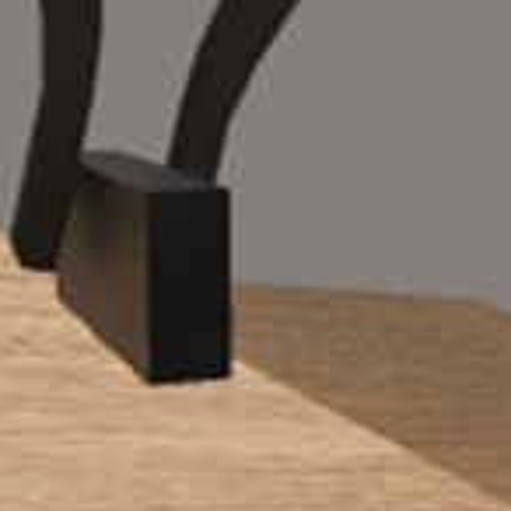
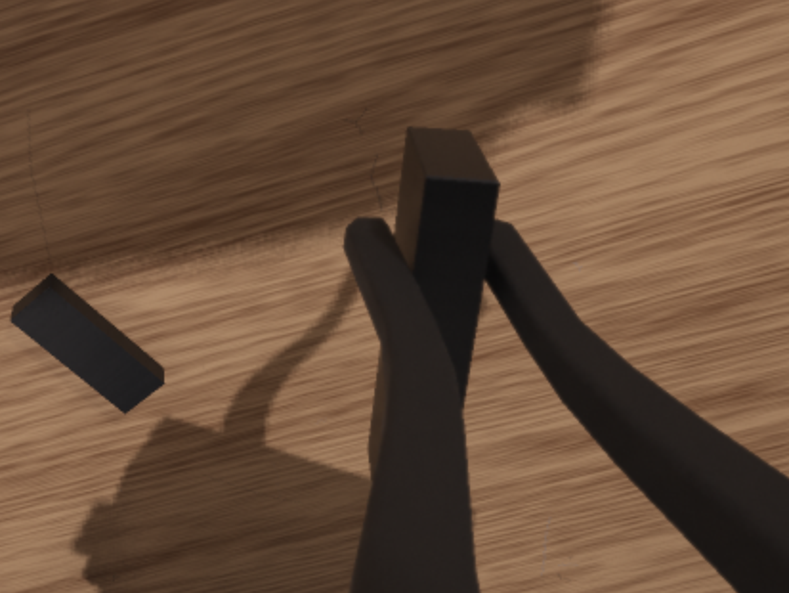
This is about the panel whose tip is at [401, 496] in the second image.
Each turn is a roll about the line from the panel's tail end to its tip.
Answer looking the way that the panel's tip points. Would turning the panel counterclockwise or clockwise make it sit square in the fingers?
counterclockwise

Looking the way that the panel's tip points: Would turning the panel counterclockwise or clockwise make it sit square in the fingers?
counterclockwise
